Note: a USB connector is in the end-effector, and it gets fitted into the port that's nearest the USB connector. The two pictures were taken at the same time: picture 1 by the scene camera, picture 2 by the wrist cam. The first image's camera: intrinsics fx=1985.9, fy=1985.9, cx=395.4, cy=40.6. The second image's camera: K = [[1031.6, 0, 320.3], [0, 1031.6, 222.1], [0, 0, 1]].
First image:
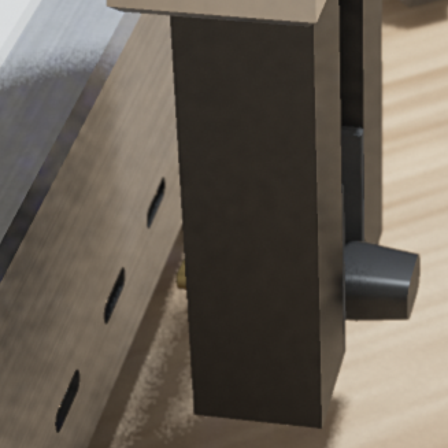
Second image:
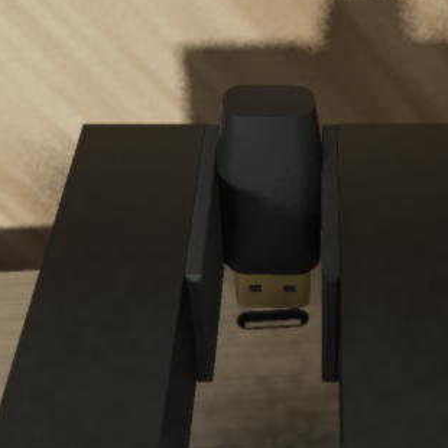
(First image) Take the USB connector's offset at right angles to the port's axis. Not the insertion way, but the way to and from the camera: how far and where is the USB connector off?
3.8 mm too close to the camera
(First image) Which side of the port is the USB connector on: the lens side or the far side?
the lens side
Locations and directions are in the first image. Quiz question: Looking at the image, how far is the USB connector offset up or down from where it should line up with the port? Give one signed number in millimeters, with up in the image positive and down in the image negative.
+4.4 mm
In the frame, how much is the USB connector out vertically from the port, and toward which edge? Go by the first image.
4.4 mm, toward the top edge
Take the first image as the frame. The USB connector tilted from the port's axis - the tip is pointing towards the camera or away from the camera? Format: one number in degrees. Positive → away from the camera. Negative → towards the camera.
1
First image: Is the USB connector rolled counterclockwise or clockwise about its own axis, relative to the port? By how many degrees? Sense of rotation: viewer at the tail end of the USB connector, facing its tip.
Clockwise, 5°
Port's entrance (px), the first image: [114, 295]
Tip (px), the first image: [184, 264]
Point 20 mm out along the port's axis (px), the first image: [277, 311]
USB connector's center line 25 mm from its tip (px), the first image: [394, 284]
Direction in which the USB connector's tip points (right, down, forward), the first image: [-0.98, -0.08, 0.16]
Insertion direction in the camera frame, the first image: [-0.99, -0.08, 0.15]
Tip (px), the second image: [273, 301]
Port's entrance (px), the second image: [272, 319]
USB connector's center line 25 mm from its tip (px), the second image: [269, 120]
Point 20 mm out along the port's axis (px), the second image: [268, 193]
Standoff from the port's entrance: 9.1 mm
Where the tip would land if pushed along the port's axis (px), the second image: [275, 355]
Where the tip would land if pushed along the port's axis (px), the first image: [110, 257]
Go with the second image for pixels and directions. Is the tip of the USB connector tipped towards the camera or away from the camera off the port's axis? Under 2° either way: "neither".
neither
